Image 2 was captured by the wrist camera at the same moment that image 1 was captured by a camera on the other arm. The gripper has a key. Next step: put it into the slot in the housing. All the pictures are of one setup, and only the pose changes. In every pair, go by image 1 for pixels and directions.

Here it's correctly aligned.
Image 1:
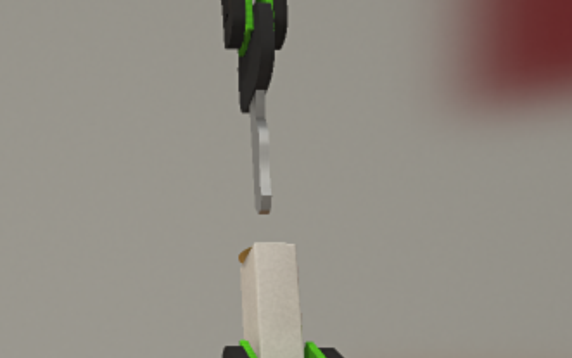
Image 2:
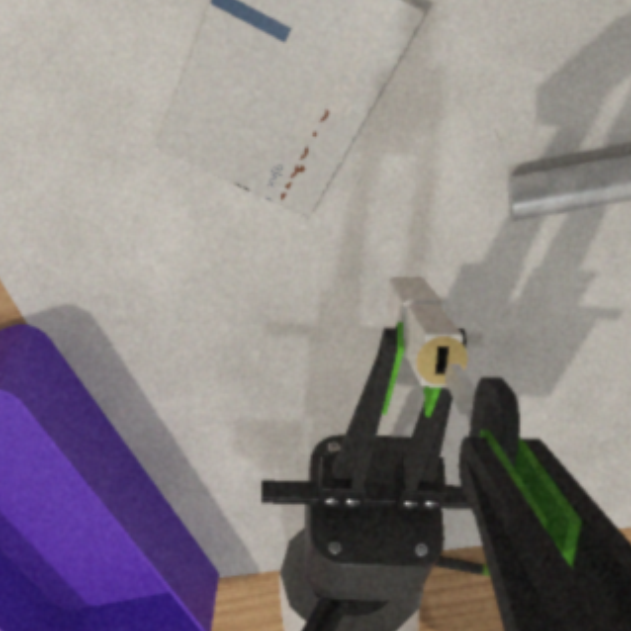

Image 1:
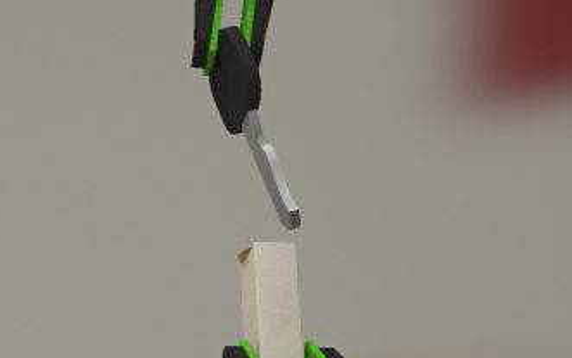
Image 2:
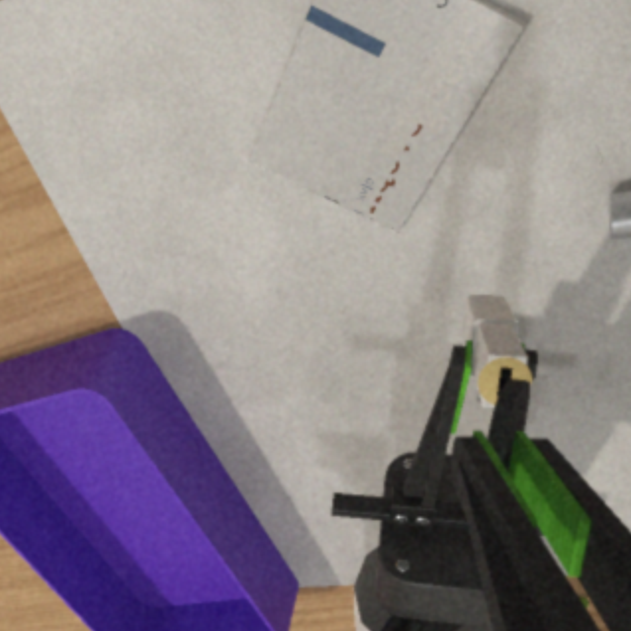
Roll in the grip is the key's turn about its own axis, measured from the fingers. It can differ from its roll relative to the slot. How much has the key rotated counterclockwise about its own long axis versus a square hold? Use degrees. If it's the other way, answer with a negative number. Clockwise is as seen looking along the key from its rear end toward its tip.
0
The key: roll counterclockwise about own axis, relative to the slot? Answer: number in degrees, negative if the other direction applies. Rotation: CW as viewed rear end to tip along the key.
0
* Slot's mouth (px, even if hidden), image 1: (267, 255)
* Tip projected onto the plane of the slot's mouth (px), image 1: (297, 260)
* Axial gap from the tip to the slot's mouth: 8.6 mm

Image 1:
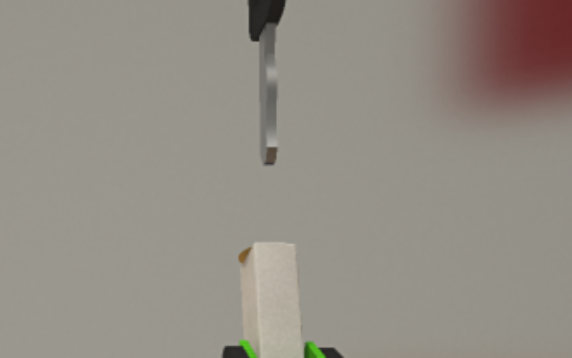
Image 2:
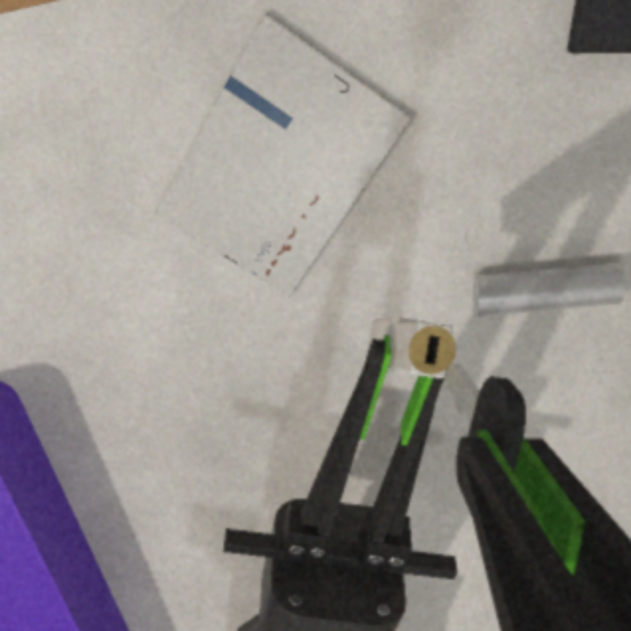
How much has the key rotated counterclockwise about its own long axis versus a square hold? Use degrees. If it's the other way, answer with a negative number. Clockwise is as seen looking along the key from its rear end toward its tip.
-7
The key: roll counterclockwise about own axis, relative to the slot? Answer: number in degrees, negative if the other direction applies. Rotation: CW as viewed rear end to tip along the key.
0
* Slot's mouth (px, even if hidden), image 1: (267, 255)
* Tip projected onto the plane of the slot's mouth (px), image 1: (274, 246)
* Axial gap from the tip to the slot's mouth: 21.0 mm

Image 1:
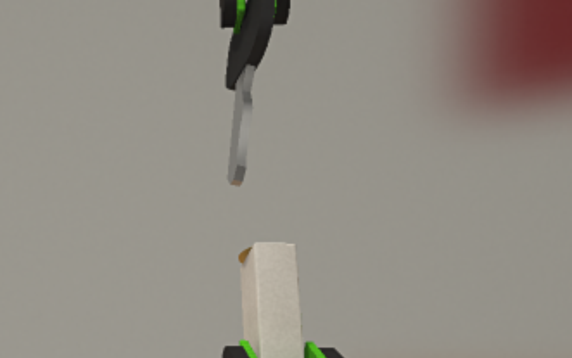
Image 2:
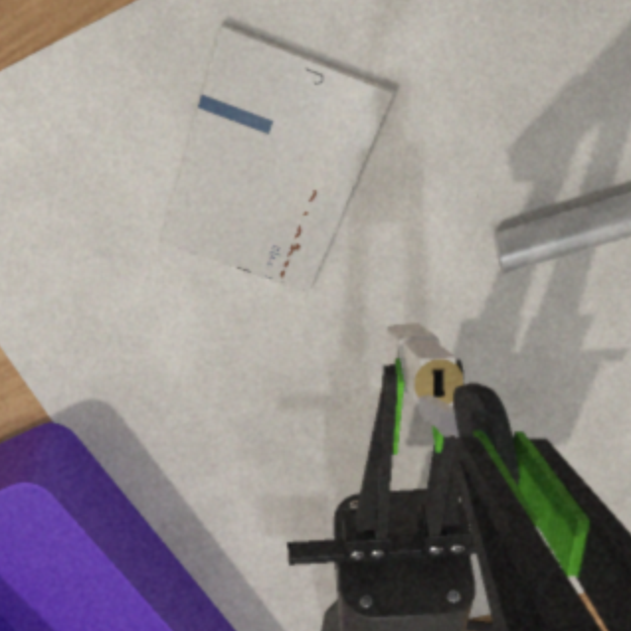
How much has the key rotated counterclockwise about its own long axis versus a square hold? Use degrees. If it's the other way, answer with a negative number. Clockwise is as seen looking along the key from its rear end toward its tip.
16
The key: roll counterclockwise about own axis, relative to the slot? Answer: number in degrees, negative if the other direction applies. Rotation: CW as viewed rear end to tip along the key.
9
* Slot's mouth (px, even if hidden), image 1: (267, 255)
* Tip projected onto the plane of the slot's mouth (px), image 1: (239, 250)
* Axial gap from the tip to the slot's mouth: 17.4 mm
